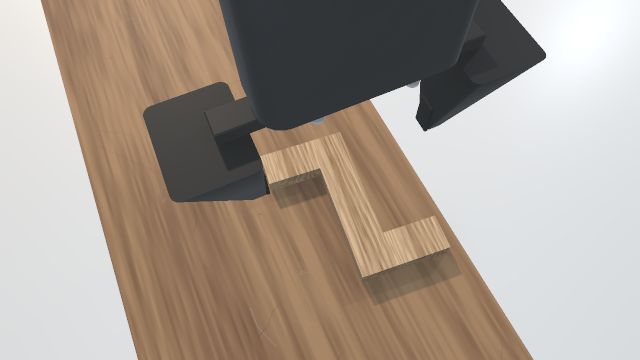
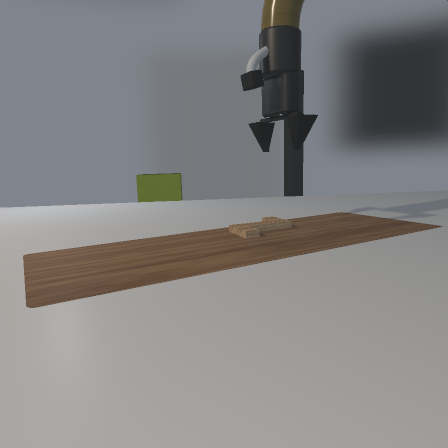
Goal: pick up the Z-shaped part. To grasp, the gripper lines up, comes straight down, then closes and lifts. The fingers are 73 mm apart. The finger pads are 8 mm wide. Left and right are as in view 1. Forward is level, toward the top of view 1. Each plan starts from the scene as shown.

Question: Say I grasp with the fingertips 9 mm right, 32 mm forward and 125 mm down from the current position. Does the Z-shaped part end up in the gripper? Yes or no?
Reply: Yes

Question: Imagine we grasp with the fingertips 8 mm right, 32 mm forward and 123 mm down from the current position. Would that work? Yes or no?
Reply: Yes

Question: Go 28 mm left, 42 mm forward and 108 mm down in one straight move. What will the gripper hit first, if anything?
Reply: Nothing

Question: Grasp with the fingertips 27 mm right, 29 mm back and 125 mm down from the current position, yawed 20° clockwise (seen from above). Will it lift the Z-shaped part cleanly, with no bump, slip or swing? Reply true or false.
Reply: false

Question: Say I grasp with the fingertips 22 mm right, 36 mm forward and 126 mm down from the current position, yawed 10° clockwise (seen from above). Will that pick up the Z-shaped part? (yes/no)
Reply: yes
